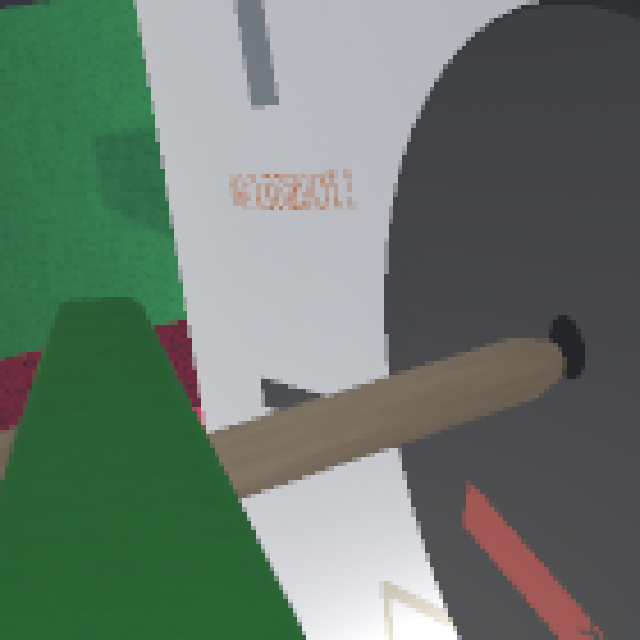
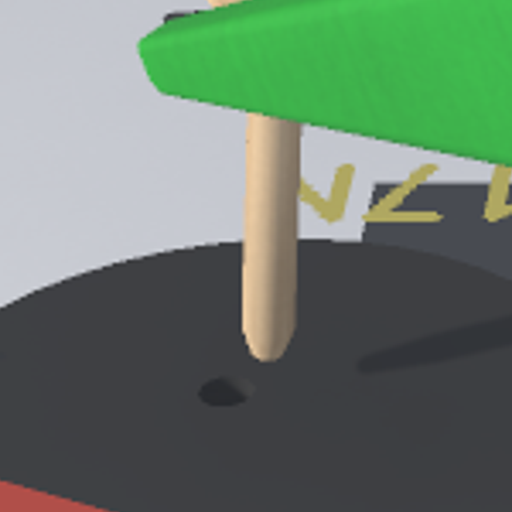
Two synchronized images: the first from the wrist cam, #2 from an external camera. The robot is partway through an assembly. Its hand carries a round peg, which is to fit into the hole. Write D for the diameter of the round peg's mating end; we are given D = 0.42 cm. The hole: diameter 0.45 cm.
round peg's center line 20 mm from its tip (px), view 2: [273, 145]
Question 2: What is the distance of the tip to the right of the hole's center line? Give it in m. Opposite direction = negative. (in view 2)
0.0037
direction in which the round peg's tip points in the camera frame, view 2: [-0.11, 0.78, 0.62]
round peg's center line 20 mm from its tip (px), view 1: [300, 441]
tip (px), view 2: [267, 350]
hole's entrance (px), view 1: [567, 347]
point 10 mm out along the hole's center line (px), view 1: [442, 373]
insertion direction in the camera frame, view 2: [0.03, 0.82, 0.58]
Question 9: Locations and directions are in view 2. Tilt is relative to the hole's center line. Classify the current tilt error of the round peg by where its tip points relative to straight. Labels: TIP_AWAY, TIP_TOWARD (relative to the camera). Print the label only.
TIP_AWAY
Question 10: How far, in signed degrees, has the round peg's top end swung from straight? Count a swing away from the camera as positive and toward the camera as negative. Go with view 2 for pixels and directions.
-5°
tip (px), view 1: [551, 360]
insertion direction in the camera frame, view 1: [0.93, -0.25, 0.25]
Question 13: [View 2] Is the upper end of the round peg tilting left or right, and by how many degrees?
Right, 7 degrees
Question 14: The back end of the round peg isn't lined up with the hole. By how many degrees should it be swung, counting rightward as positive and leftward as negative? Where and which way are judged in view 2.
-7°
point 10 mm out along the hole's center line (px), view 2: [211, 287]
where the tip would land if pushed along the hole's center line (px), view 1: [597, 350]
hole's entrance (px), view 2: [226, 391]
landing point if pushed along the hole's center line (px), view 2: [272, 390]
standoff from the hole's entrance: 0.0038 m
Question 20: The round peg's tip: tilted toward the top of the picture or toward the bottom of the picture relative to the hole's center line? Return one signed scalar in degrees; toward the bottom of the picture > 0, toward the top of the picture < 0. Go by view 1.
-4
